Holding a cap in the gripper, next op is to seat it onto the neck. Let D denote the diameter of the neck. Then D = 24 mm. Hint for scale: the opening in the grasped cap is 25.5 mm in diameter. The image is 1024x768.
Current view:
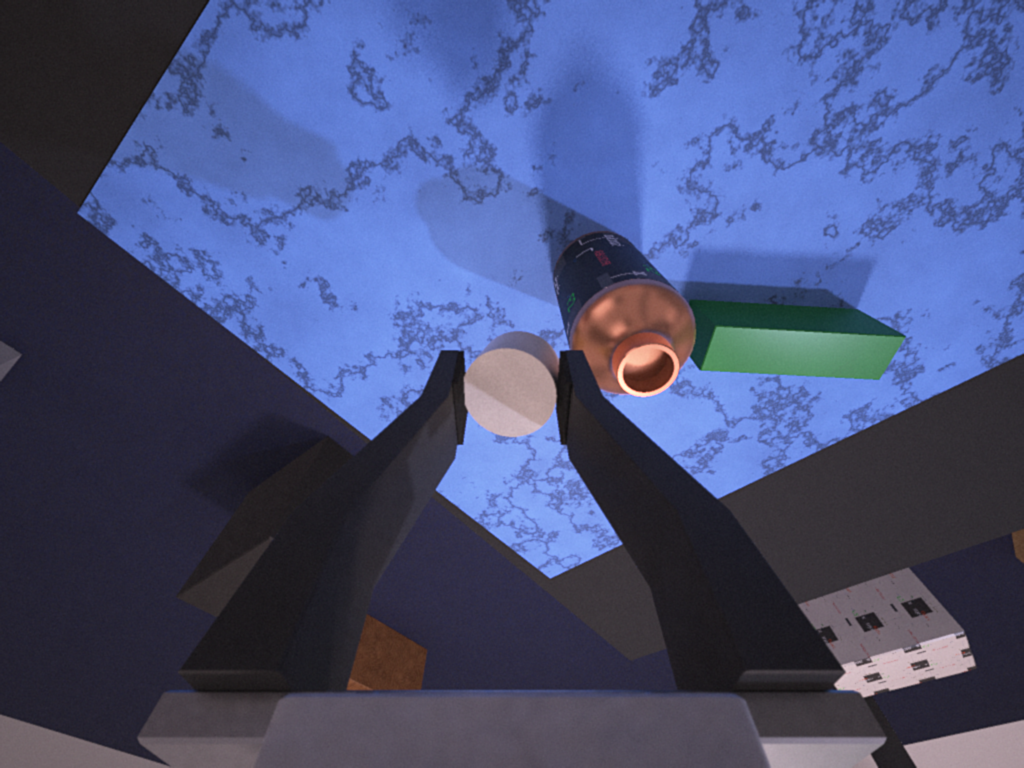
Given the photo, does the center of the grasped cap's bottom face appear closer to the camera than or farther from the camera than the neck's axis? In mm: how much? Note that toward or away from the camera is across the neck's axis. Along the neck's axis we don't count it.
closer, 19.5 mm
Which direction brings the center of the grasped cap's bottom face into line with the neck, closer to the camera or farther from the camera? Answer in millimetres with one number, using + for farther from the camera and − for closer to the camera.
19.5
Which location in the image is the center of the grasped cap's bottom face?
(519, 371)
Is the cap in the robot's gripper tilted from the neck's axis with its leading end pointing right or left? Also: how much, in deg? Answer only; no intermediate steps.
right, 6 degrees
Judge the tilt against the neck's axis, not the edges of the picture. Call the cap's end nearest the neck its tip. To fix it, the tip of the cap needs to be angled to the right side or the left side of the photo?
It needs to be angled to the left side.
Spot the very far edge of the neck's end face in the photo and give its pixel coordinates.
(652, 395)
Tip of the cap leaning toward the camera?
No
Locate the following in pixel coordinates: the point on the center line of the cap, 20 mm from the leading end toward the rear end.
(509, 391)
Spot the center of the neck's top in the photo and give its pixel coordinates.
(648, 371)
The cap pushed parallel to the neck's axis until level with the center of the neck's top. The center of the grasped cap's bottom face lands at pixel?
(519, 363)
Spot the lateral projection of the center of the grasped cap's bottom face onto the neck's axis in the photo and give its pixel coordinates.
(652, 379)
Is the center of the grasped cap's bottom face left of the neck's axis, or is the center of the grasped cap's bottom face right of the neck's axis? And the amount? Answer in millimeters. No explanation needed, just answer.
left, 45.6 mm
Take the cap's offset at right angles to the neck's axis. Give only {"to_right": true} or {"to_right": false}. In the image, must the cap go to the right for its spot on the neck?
{"to_right": true}
